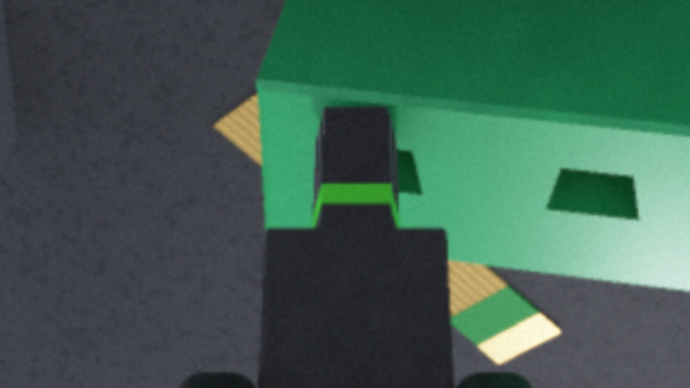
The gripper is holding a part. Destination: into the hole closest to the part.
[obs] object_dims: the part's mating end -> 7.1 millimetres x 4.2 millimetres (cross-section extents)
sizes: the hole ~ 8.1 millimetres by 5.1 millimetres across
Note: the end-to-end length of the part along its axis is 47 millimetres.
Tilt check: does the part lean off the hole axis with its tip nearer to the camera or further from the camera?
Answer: nearer

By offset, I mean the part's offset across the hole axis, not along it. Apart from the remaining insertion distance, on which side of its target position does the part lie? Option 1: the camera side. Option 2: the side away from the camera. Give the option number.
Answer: 1

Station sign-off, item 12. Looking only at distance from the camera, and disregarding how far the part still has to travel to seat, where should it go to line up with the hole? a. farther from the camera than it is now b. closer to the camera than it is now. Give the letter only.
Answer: a

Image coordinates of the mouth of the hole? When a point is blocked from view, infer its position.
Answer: [377, 168]

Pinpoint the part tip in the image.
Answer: [355, 123]

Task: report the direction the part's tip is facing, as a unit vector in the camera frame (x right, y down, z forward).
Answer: [0.00, -0.61, 0.79]

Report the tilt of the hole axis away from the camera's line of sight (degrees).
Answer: 44 deg

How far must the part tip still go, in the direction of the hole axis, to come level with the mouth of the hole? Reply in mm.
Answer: 0.8 mm

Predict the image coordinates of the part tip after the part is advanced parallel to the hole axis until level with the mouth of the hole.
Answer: [357, 117]

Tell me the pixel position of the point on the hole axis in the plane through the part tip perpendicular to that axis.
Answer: [376, 175]
